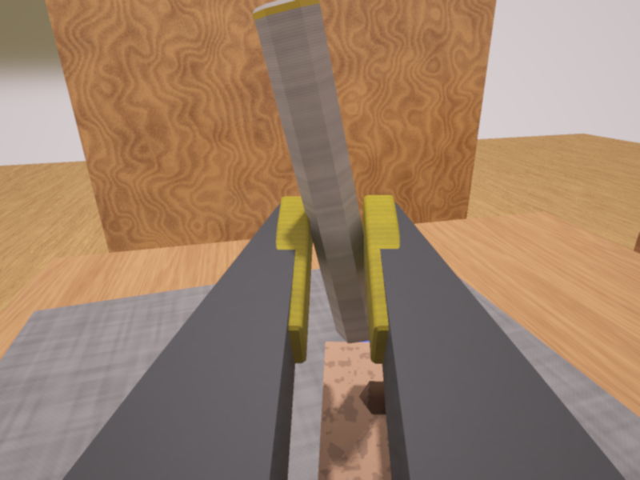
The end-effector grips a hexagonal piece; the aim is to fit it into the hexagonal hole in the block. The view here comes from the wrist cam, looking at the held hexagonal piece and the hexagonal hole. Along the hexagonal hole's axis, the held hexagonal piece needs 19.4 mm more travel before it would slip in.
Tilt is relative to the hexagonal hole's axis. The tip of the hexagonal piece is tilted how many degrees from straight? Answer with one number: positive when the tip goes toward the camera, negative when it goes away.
-2°
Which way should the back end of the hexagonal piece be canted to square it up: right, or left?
It should be canted right.
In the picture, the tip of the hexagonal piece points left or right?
right
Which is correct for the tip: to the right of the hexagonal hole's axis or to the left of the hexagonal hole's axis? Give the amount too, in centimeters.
0.6 cm left
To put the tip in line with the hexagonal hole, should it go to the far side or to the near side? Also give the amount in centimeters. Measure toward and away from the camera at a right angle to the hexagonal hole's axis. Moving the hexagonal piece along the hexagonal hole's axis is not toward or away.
0.2 cm to the near side
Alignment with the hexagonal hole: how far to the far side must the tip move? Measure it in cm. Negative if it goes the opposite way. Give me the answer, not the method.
-0.2
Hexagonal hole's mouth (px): x=382, y=397
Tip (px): x=358, y=329
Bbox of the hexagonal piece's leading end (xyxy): [340, 317, 377, 343]
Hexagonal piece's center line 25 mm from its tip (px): x=337, y=236
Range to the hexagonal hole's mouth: 10.5 cm
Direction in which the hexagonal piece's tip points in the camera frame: [0.22, 0.86, 0.47]
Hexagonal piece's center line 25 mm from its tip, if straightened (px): x=361, y=233
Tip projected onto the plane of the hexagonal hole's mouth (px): x=357, y=388
